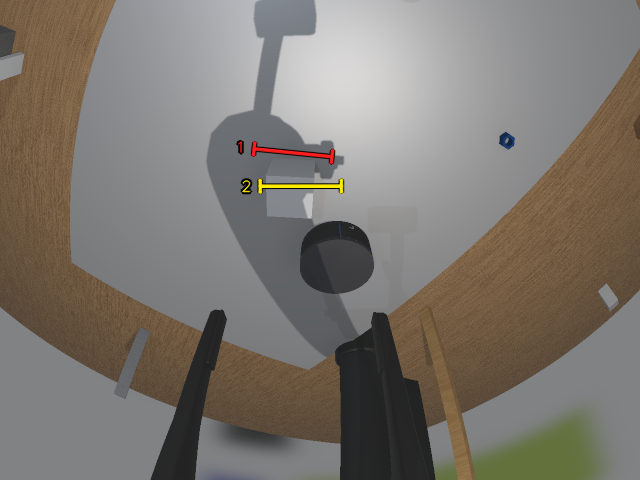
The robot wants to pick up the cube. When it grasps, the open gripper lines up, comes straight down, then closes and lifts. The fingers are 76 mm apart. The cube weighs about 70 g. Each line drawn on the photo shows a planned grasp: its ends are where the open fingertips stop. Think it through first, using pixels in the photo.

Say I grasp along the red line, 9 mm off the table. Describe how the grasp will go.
Open fingertips: (254, 148) and (331, 156)
Way in: clear.
Between the pads: nothing. They close 5 mm to the side of it.
Answer: The fingers miss it, and close on air.
